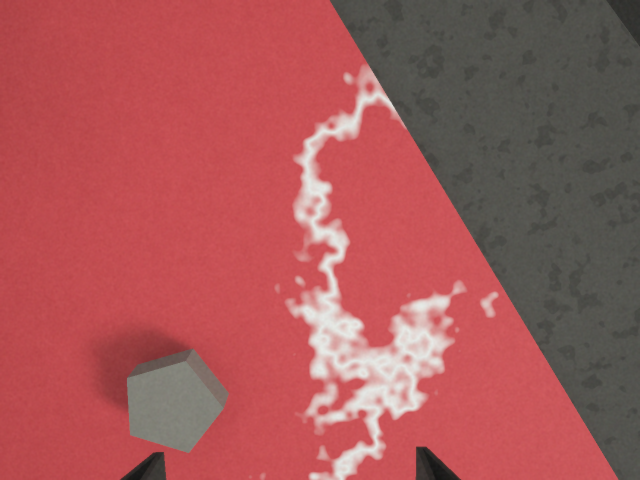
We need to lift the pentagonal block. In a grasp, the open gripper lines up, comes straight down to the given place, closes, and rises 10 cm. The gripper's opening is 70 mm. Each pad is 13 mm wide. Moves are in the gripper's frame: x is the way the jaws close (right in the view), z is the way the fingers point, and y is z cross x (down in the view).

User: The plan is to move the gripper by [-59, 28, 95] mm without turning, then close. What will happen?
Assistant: It's held firmly, and lifts cleanly.
